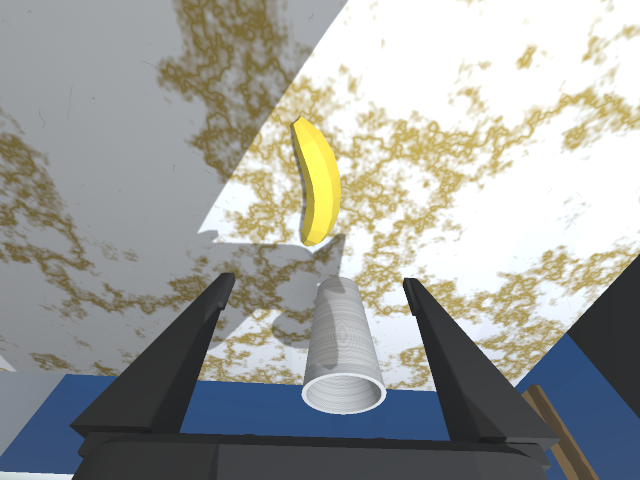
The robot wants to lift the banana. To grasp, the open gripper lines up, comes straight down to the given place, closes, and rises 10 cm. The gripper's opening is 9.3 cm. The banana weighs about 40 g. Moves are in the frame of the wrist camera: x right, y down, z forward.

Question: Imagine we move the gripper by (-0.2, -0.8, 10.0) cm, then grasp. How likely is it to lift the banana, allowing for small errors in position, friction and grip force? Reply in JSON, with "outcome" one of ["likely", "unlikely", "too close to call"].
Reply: {"outcome": "unlikely"}

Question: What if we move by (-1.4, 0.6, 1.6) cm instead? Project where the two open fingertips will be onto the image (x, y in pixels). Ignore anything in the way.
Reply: (221, 282) and (373, 287)

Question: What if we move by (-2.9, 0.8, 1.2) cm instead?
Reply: (193, 287) and (348, 291)
